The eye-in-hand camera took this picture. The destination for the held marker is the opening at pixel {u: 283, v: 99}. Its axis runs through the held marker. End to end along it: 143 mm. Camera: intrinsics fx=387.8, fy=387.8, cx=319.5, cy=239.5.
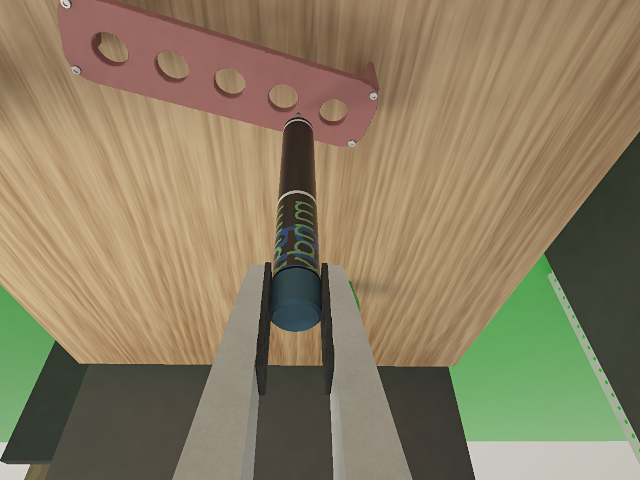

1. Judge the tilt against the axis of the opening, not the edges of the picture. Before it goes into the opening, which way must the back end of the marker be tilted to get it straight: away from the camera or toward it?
The back end must be tilted 7° away from the camera.
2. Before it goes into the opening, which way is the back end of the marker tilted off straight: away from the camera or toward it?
The back end is tilted 7° toward the camera.
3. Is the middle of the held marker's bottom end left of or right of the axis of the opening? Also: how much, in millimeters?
right, 9 mm
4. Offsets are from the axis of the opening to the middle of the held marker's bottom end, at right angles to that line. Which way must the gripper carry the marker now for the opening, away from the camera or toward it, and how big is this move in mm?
Toward the camera, 6 mm.
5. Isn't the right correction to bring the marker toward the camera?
Yes
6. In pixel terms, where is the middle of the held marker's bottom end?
(298, 113)
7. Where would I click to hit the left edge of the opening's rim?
(268, 97)
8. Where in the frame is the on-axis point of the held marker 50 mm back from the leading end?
(297, 159)
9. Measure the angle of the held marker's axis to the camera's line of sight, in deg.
24°
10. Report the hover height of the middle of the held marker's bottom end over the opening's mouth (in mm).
4 mm
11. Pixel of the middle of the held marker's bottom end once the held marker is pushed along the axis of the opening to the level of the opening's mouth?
(298, 109)
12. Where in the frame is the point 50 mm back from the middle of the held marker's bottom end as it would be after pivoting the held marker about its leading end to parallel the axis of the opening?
(296, 169)
